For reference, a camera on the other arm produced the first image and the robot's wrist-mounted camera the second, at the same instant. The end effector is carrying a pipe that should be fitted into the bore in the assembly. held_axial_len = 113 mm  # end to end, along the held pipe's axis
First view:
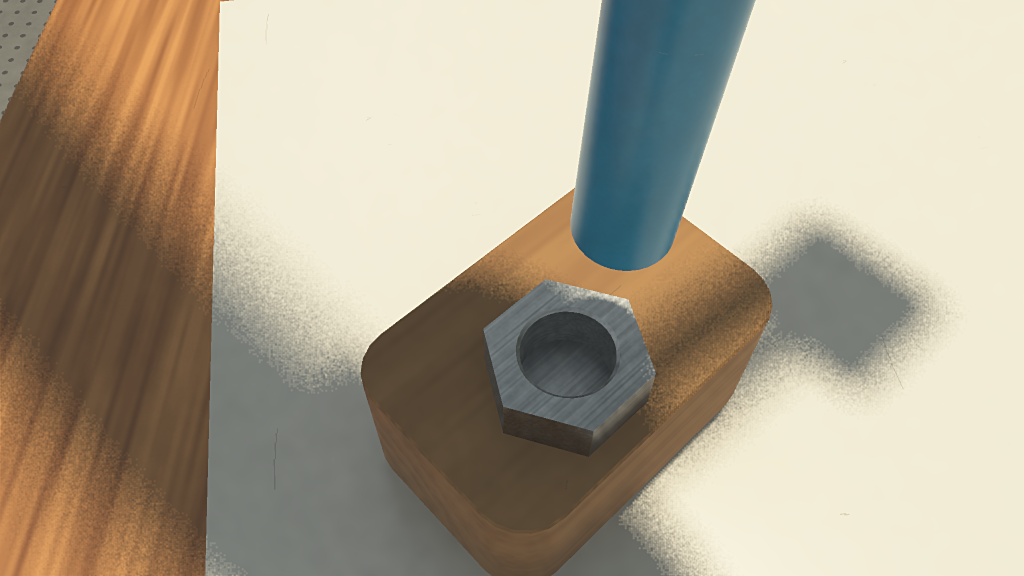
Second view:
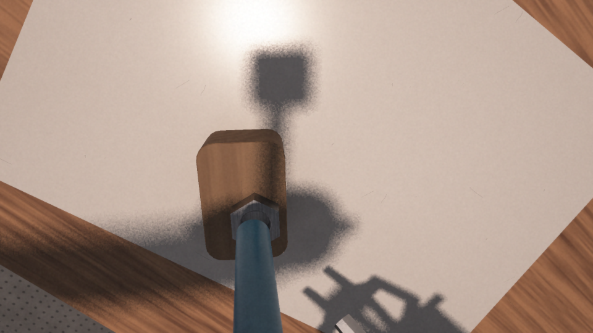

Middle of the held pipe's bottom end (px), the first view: [622, 225]
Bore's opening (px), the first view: [568, 350]
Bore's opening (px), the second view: [255, 225]
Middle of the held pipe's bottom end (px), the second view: [252, 234]
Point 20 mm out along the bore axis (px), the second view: [254, 241]
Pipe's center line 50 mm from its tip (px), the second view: [256, 297]
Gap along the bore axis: 30 mm
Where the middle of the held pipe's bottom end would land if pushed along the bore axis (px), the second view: [254, 210]
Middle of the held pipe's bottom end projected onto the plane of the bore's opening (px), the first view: [605, 319]
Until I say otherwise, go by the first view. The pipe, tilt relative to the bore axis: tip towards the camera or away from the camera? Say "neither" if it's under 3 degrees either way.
Away
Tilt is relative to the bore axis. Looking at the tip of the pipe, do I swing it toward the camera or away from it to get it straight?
Toward
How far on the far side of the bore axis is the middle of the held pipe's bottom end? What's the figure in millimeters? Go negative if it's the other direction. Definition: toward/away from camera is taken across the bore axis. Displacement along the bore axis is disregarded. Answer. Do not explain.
8
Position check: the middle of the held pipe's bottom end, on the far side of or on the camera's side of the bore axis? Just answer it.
Far side
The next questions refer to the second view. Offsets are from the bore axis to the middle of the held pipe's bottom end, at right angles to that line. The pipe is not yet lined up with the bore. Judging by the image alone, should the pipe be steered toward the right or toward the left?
Toward the right
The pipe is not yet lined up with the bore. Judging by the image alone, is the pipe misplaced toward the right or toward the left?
Toward the left
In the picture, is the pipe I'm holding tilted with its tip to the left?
Yes
